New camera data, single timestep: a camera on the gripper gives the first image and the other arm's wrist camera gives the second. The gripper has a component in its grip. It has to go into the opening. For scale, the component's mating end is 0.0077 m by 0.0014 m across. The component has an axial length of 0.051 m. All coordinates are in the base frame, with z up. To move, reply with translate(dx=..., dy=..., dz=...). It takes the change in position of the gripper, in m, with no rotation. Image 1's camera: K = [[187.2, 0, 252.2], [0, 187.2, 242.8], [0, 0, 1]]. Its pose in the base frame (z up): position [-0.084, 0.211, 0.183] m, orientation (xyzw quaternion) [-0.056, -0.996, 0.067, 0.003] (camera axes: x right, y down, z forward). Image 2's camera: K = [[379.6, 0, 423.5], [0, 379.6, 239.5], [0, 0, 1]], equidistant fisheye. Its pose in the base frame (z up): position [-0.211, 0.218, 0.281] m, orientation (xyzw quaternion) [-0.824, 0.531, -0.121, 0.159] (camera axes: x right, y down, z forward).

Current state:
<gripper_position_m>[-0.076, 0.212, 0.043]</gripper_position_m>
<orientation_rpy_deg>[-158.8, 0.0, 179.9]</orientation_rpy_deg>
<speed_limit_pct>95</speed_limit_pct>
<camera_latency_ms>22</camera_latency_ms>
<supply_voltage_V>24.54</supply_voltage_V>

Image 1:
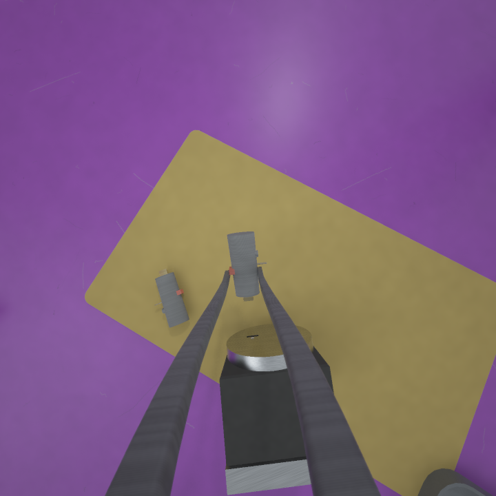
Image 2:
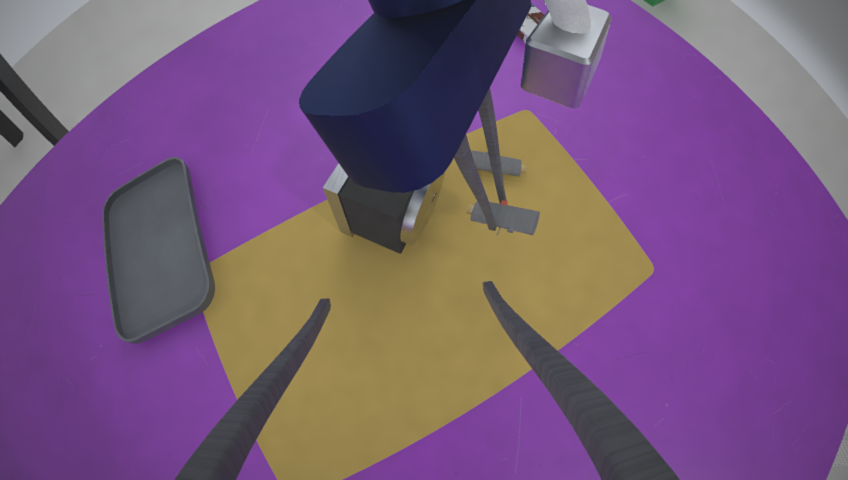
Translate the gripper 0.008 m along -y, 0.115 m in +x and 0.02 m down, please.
translate(dx=0.115, dy=-0.008, dz=-0.020)
